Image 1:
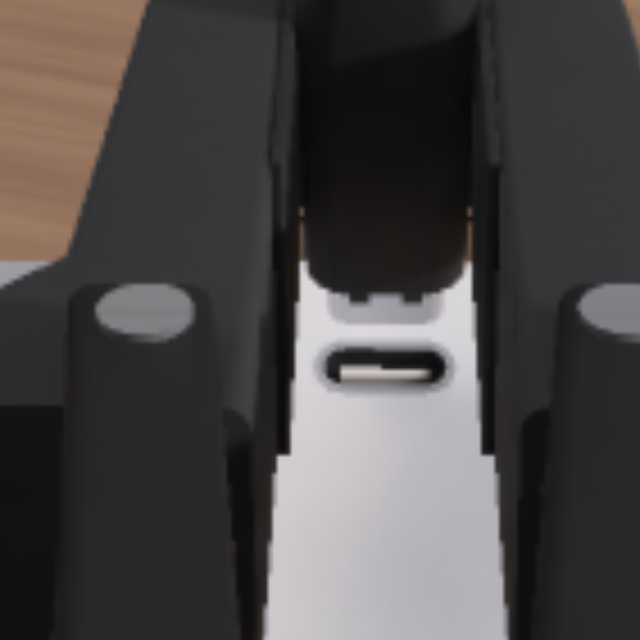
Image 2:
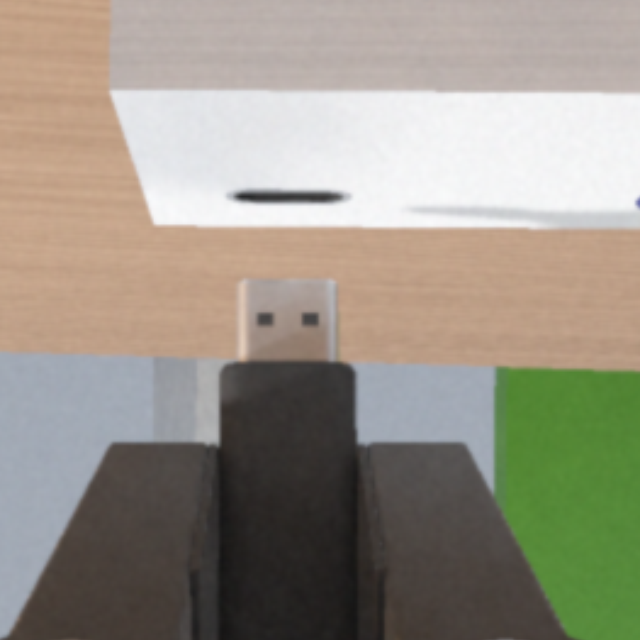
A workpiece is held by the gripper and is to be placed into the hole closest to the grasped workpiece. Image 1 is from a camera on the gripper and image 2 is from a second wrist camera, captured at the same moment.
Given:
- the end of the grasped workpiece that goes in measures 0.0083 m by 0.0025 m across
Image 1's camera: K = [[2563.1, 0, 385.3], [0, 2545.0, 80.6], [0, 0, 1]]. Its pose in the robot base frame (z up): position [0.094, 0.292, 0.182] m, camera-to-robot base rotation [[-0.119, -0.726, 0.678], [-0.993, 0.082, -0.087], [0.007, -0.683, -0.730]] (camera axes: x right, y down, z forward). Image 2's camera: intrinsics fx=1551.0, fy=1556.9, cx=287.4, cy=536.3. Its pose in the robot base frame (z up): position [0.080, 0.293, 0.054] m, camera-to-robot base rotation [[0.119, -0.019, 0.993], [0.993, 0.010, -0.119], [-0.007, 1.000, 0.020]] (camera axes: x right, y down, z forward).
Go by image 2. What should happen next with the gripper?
It's lined up and straight, so guide it straight in.
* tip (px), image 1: (385,310)
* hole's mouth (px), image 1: (384,366)
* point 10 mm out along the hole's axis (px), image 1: (385,291)
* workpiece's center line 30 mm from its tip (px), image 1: (385,46)
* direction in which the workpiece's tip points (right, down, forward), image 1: [0.00, 0.63, 0.78]
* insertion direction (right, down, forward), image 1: [-0.01, 0.63, 0.78]
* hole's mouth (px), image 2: (288,196)
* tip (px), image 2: (287,282)
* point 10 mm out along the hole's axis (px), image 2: (287,318)
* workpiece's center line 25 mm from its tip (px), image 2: (287,589)
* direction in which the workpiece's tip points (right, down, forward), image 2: [0.00, -1.00, 0.06]
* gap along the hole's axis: 7 mm
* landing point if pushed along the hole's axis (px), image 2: (288,197)
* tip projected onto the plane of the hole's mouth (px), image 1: (385,362)
